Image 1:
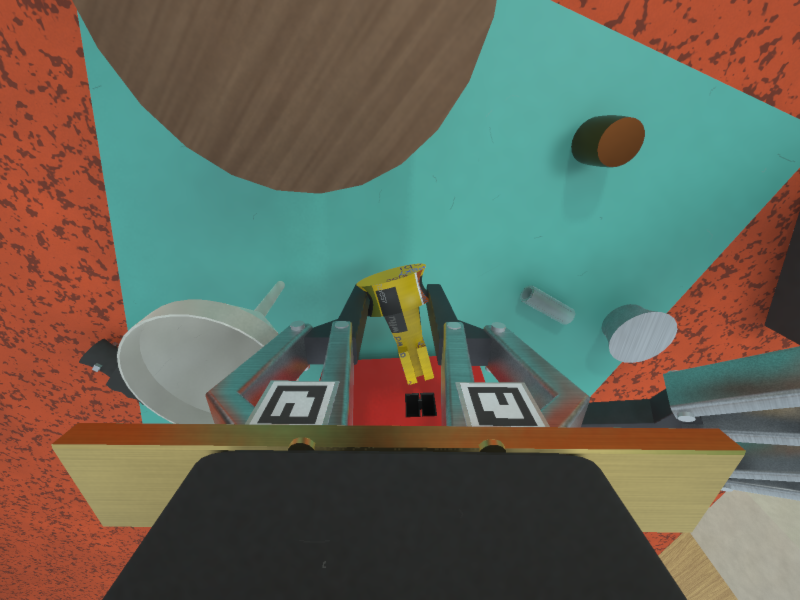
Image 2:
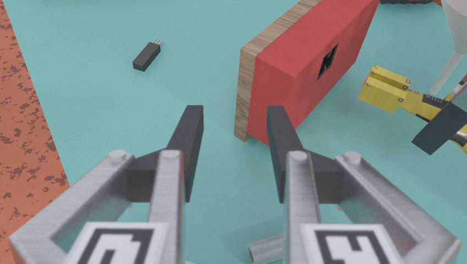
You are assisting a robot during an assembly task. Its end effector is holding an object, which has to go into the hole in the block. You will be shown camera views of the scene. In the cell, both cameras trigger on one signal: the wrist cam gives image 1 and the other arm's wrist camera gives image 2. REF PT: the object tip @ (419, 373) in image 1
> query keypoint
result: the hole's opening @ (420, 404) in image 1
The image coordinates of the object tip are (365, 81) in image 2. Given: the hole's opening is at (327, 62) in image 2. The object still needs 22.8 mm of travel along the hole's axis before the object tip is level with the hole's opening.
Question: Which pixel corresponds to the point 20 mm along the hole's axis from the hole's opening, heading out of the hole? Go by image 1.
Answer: (419, 378)
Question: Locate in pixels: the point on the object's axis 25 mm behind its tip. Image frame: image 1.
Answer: (408, 334)
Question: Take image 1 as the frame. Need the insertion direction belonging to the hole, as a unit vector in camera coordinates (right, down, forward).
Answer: [0.07, 0.86, 0.51]
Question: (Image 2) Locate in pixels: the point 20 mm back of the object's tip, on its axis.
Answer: (402, 97)
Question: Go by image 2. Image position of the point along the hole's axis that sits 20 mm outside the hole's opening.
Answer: (360, 78)
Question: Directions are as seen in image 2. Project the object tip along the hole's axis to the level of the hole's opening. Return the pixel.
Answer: (327, 62)
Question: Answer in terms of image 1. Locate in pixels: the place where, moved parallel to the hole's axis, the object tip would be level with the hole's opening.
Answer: (420, 403)
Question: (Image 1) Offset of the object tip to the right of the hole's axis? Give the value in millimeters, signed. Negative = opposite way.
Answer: 0
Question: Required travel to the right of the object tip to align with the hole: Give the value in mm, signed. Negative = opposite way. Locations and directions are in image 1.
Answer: 0
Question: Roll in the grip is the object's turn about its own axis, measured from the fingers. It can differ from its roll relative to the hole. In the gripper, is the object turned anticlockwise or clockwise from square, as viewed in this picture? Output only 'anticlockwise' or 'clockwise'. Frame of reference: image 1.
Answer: anticlockwise
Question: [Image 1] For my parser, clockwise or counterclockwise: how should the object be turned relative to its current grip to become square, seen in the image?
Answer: clockwise
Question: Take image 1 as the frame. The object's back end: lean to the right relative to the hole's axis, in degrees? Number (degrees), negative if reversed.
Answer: -11
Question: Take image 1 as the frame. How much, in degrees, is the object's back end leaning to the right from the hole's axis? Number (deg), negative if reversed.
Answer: -11
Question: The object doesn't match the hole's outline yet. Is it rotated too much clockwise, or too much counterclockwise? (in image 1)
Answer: It's rotated too much counterclockwise.
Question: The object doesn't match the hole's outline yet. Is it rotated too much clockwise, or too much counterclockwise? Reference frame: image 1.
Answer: It's rotated too much counterclockwise.
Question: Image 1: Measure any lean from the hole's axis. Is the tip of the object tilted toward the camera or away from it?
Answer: toward
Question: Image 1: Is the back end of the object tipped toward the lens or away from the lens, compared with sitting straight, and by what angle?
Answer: Away from the lens, 4°
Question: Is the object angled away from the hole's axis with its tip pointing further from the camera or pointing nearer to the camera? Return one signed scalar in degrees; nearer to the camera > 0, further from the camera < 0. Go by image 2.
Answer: +11
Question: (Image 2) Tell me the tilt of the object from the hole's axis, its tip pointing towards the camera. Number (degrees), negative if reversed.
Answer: +11
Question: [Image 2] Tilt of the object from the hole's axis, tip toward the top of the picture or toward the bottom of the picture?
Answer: down
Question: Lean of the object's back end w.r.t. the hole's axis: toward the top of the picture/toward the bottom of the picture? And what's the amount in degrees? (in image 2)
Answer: 4° up
